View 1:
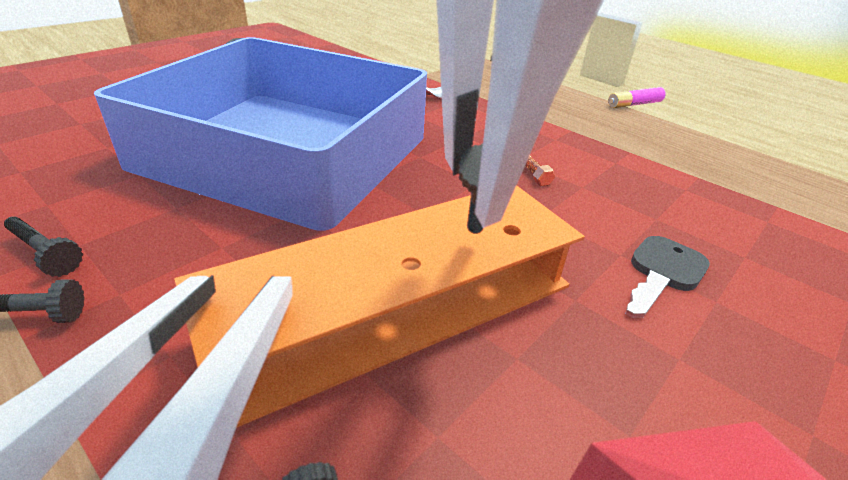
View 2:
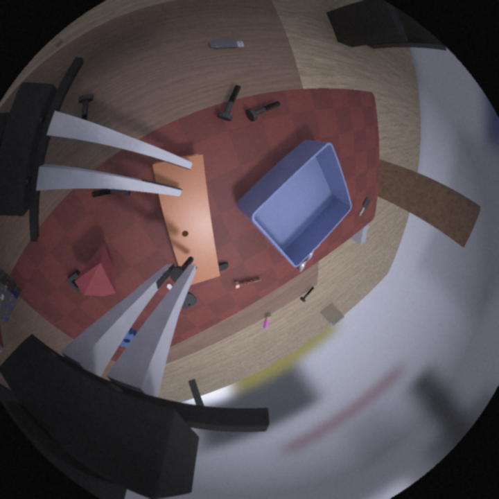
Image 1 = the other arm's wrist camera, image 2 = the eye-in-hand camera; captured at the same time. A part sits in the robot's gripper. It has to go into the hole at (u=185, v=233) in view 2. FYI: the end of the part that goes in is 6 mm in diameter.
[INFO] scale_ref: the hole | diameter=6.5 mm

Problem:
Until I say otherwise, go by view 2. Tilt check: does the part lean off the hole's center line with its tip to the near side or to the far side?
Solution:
Far side
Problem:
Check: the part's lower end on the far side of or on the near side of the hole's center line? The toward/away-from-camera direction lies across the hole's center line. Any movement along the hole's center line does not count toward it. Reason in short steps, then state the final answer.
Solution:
View 2: tip at [191, 259], hole at [185, 233]
View 1: tip at [475, 226], hole at [411, 263]
Let g be the gap along the axis, d the offset away from view 2's camera, and s the offset to the right in view 2
s ≈ -1.3 mm
In view 2 it looks 25.0 mm out along the axis: 0.46 g + 0.89 d + 0.01 s = 25.0
In view 1 it looks 13.6 mm out along the axis: 0.76 g + 0.34 d + 0.54 s = 13.6
Solving: g = 8.1 mm, d = 23.9 mm
Answer: Far side
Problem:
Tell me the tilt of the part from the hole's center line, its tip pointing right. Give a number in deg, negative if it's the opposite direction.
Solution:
22
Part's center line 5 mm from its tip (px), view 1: [476, 219]
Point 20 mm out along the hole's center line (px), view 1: [413, 213]
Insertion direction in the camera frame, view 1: [-0.05, 0.79, 0.61]
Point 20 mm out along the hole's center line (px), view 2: [188, 244]
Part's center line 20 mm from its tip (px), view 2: [184, 267]
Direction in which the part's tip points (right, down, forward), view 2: [0.00, -0.31, 0.95]
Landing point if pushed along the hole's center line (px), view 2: [189, 254]
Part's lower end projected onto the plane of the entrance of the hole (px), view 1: [472, 244]
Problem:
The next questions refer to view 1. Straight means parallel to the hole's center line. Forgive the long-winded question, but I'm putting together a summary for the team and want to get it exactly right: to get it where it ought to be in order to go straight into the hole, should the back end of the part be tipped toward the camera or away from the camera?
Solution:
Away
